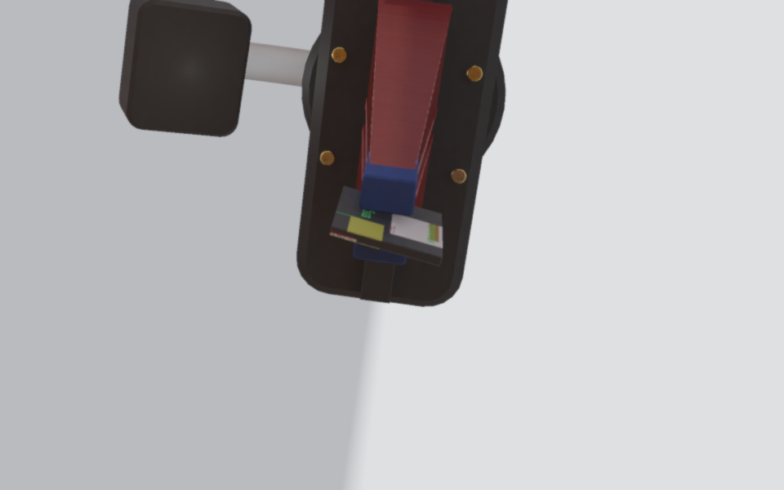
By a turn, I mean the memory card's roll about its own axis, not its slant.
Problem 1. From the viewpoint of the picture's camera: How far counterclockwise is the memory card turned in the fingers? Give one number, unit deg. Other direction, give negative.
-8
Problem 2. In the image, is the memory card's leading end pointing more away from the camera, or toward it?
Toward
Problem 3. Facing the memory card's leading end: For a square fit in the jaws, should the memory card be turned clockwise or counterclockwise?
Counterclockwise
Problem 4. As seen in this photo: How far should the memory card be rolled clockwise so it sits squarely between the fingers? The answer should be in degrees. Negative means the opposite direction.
-8
